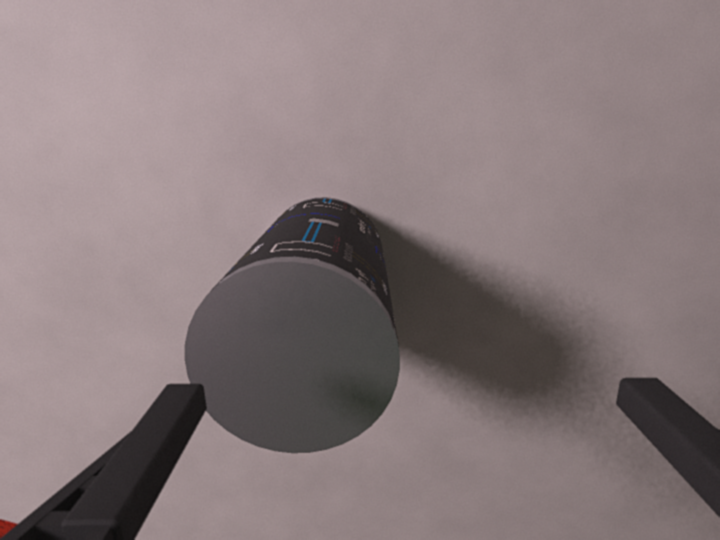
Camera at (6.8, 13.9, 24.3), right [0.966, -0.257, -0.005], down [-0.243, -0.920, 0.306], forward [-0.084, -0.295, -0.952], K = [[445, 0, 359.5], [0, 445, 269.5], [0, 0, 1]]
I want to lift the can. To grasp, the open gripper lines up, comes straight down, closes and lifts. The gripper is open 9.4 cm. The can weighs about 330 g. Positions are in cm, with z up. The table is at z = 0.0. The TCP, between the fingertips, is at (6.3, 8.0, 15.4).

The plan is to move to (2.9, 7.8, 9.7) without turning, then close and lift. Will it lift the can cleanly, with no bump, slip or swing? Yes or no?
Yes

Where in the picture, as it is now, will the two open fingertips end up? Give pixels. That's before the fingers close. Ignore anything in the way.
(172, 330) and (432, 327)

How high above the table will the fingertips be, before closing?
9.7 cm
